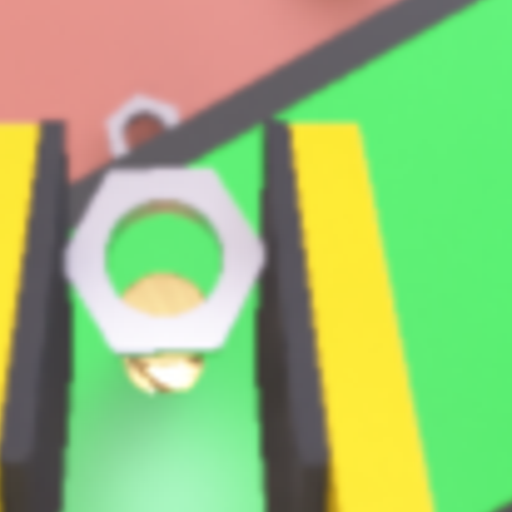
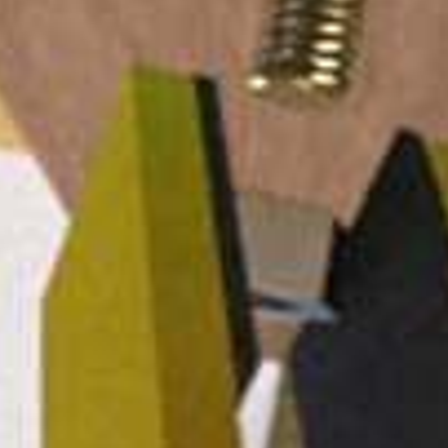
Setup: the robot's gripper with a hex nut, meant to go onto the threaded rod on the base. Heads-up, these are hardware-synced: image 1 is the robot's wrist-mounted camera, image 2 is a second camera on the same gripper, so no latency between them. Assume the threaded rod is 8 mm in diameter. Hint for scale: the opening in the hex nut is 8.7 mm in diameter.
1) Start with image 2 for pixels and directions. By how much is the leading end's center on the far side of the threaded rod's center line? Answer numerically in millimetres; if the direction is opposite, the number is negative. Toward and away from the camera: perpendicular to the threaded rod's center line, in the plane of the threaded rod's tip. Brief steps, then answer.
Leading end at [262, 212], threaded rod at [297, 97]
Gap along the axis ≈ 8.6 mm
Pushed straight on, it lands at [283, 104]
Its miss has a component of 8.9 px further from the camera
Scale that way ≈ 3.44 px/mm
Offset = 8.9 / 3.44 = 2.6 mm
Final answer: +2.6
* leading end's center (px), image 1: [164, 270]
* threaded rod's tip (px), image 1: [163, 320]
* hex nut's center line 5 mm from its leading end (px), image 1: [164, 261]
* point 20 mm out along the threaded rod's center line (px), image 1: [162, 286]
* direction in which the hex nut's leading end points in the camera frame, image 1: [0.02, 0.27, 0.96]
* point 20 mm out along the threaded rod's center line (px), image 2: [247, 357]
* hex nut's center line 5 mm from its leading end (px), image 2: [250, 276]
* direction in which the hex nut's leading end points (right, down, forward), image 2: [0.19, -0.97, 0.14]
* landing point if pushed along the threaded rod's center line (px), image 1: [165, 286]
